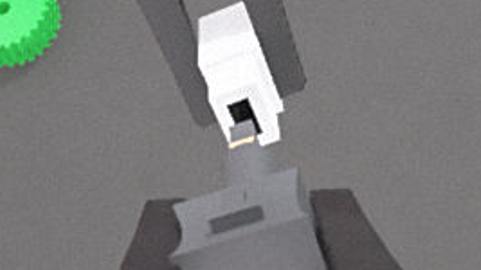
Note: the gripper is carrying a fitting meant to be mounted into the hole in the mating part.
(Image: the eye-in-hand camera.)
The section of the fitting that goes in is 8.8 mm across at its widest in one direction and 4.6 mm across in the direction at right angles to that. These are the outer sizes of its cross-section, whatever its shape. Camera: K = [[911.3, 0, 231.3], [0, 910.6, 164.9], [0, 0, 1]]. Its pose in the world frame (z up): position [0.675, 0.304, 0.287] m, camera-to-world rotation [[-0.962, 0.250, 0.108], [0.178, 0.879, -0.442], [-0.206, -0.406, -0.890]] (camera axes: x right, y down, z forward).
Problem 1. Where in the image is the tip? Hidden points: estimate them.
(247, 141)
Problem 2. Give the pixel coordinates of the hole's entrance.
(244, 119)
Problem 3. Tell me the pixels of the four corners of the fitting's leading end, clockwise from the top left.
(229, 126), (251, 119), (264, 156), (243, 163)
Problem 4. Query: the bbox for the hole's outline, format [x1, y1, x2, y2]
[225, 97, 263, 141]
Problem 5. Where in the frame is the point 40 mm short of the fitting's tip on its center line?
(256, 240)
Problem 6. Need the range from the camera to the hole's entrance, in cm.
18.8 cm
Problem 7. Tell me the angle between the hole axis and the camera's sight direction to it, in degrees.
27.0°
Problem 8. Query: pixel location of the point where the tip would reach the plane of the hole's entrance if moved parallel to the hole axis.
(245, 119)
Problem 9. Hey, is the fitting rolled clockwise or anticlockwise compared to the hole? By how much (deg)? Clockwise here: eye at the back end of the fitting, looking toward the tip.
clockwise, 3.6°
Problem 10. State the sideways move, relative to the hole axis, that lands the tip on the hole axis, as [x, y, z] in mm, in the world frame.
[0.0, 0.0, 0.0]
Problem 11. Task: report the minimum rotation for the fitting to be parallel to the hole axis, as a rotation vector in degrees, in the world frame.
[-6, 1, -1]
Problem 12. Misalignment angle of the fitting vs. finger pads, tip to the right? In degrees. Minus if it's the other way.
0.0
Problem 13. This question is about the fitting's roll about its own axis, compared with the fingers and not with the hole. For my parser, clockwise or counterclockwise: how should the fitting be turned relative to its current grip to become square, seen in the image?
clockwise
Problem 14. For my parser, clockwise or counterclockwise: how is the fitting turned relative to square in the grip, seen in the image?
counterclockwise
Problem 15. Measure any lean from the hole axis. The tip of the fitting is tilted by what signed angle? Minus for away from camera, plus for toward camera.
-5.6°
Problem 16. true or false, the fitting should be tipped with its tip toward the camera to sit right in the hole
true
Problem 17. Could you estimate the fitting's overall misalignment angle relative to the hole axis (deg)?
5.6°
